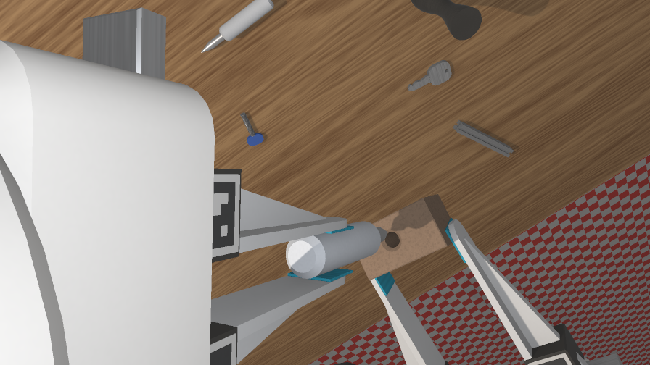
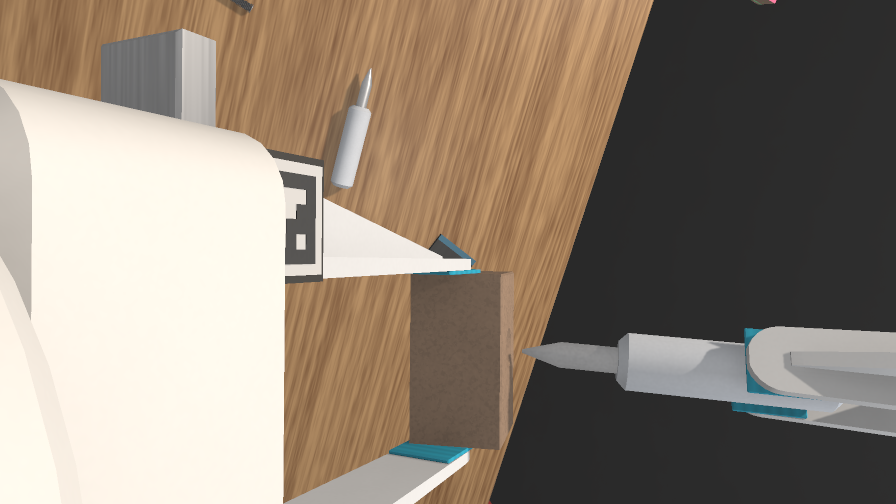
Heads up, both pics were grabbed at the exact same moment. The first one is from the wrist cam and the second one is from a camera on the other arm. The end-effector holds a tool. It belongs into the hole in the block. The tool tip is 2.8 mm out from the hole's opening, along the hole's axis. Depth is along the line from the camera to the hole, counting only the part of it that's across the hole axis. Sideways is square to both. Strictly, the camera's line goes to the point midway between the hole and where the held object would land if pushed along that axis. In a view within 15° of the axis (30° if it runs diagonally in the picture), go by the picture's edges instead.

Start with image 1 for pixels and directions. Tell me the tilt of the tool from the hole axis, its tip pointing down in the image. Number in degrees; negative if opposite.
1

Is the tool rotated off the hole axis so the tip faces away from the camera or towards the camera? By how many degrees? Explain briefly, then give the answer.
If it were straight, the tool would be seen about 24° from end-on
It's seen about 21° from end-on
Its back end leans 24 - 21 = 3° towards the camera, so its tip points away from the camera
Final answer: 3° away
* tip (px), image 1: (386, 232)
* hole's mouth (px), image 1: (390, 240)
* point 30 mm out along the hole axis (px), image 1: (358, 253)
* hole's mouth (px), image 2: (508, 348)
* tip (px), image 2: (522, 350)
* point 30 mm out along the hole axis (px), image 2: (643, 353)
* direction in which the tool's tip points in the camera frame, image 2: [-0.98, -0.07, 0.20]
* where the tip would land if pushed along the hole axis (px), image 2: (510, 350)
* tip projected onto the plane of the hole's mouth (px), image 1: (389, 231)

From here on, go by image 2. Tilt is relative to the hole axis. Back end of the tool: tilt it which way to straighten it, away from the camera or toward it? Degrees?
Toward the camera, 2°

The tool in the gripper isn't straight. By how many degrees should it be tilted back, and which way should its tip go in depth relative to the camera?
2°, tip away from the camera
